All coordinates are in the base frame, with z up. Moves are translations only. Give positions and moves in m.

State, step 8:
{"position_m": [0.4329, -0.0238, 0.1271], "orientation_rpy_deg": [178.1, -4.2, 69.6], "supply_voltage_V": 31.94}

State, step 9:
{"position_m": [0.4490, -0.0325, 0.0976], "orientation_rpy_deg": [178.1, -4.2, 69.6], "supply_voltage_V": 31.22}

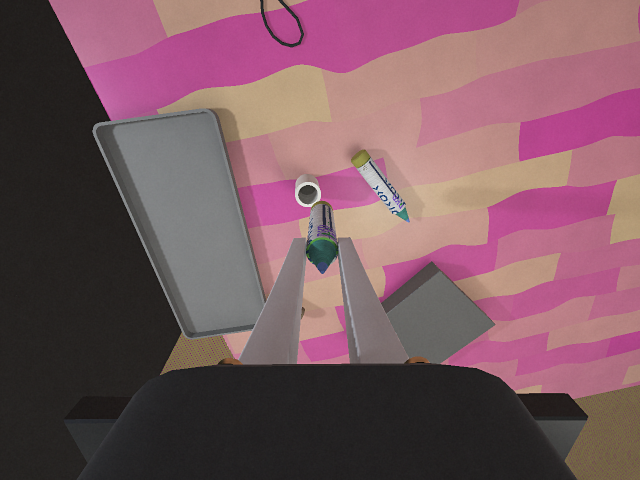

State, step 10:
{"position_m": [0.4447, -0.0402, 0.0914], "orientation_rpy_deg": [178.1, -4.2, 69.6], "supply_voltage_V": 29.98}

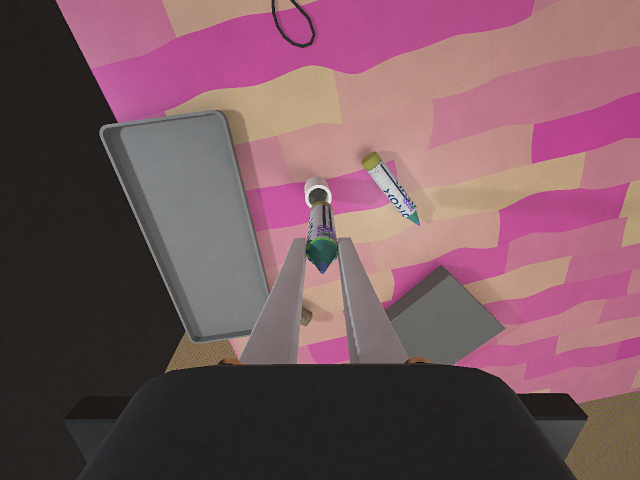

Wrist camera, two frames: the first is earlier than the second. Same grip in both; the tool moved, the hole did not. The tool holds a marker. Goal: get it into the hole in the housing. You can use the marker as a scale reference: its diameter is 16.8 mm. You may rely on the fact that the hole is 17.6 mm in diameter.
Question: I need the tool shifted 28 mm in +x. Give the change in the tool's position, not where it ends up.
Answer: [0.0280, 0.0000, 0.0000]
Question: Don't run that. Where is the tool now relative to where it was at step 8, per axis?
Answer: [0.0118, -0.0164, -0.0357]
